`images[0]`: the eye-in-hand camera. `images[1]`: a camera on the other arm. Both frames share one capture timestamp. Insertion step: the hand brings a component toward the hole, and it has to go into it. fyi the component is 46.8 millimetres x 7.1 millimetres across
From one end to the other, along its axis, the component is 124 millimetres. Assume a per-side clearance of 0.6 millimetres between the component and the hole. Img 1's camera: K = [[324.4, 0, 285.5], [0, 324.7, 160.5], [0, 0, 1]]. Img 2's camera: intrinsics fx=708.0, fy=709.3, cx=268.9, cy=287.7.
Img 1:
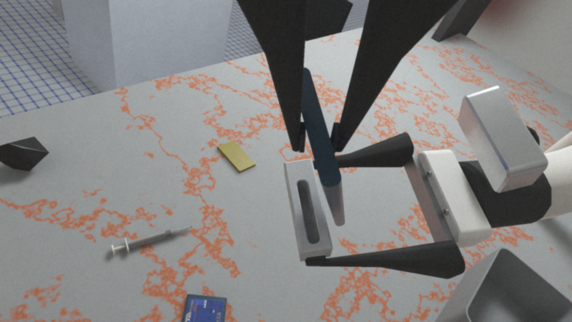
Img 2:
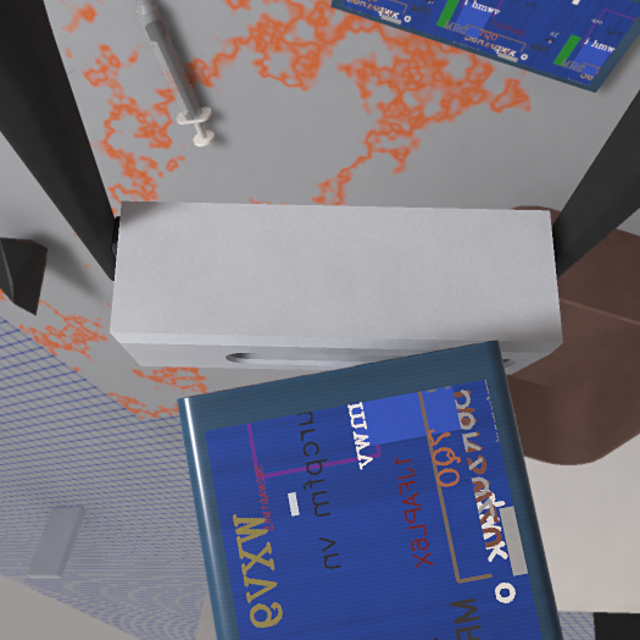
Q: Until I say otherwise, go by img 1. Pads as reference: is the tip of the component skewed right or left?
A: right

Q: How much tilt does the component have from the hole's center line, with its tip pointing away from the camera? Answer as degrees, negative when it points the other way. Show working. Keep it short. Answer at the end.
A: Tip at [331, 193]
50 mm back along its center line: [327, 175]
If it were straight, that would be at [339, 156]
The difference has a component of 19.0 px towards the camera
At about 1.52 px/mm, that's 19.0 / 1.52 = 12.5 mm
Its rear end leans asin(12.5 / 50) = 14° that way, so its tip points away from the camera
=> 14

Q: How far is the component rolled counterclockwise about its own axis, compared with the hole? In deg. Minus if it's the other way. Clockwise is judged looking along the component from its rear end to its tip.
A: 2

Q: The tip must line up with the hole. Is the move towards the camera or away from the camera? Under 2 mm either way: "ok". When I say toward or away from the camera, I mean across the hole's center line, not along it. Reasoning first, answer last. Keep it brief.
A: Img 1: tip at [331, 193], hole at [307, 210]
Img 2: tip at [336, 369], hole at [369, 361]
Let g be the gap along the axis, d the offset away from img 1's camera, and s the offset to the right in img 1
s ≈ 15.1 mm
In img 1 it looks 12.7 mm out along the axis: 0.38 g + 0.92 d - 0.08 s = 12.7
In img 2 it looks 1.1 mm out along the axis: 0.98 g - 0.09 d - 0.17 s = 1.1
Solving: g = 4.9 mm, d = 13.1 mm
=> towards

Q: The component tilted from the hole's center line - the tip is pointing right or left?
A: right

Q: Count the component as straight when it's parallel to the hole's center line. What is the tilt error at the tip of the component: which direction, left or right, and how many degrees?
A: Right, 6°

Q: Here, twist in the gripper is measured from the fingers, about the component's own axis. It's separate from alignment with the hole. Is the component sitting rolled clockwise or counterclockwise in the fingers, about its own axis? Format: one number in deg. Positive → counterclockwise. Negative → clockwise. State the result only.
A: 14
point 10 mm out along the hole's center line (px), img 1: [308, 204]
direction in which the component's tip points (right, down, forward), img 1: [0.18, 0.29, 0.94]
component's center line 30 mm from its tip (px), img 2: [377, 582]
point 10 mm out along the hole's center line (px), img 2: [370, 420]
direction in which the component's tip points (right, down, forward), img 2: [-0.18, -0.98, 0.11]
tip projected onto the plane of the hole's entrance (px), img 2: [336, 335]
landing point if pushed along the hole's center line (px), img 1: [331, 196]

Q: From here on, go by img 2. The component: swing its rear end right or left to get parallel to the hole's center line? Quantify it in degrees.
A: left, 10°
